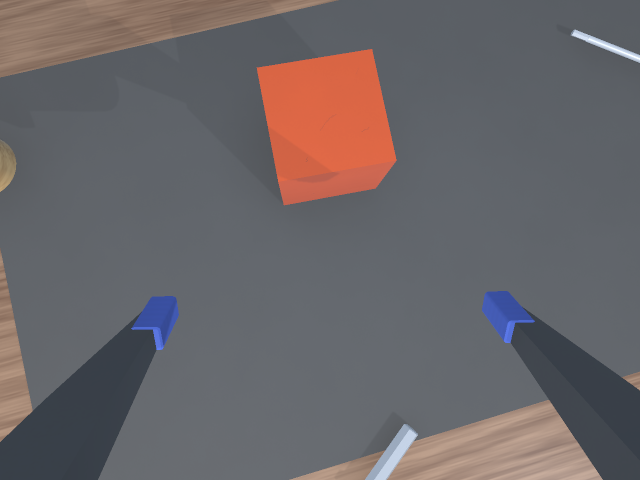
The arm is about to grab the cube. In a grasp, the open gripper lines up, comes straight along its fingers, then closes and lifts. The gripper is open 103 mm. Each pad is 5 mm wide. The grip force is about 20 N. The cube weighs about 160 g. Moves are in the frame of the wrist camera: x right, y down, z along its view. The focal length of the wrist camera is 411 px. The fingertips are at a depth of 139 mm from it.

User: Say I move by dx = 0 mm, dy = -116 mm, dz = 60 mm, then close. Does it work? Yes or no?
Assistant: No

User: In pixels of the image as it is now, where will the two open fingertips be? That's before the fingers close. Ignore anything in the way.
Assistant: [220, 42] and [434, 44]

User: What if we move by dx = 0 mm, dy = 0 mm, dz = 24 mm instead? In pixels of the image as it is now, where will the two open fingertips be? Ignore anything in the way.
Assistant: [199, 296] and [458, 292]

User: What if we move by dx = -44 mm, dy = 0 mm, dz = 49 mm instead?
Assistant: [118, 288] and [345, 285]

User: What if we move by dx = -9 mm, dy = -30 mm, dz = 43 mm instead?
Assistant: [192, 222] and [425, 220]

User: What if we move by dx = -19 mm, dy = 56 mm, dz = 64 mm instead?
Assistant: [183, 399] and [393, 393]

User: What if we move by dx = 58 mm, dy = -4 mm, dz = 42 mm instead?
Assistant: [344, 280] and [574, 277]

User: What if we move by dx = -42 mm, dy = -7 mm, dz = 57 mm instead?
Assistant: [131, 271] and [349, 268]

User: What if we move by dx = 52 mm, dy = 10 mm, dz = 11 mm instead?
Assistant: [333, 329] and [611, 324]
